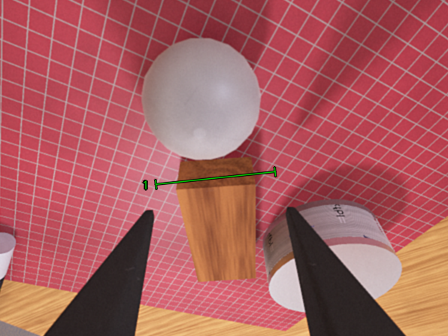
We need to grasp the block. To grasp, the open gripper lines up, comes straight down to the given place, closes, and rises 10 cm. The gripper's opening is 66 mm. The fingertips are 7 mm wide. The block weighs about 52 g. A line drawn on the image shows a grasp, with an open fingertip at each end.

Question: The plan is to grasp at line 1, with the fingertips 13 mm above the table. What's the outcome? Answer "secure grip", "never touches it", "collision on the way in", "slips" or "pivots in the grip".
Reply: secure grip
